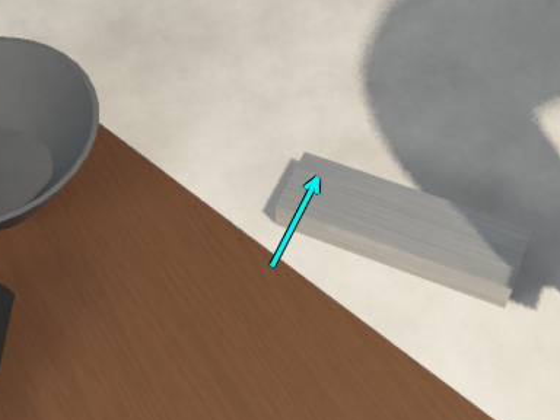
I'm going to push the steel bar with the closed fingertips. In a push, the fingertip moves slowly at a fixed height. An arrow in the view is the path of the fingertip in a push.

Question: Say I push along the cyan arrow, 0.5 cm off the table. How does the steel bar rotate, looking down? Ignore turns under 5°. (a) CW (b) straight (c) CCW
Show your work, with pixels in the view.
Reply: The push goes from [272, 265] to [316, 179].
In the view, it goes mostly up.
The center of mass is at [400, 226]. Projected to the push's height, it's at [399, 231].
The push's line passes left of the center of mass.
Pushing up, left of the center of mass, turns it clockwise.
Answer: a
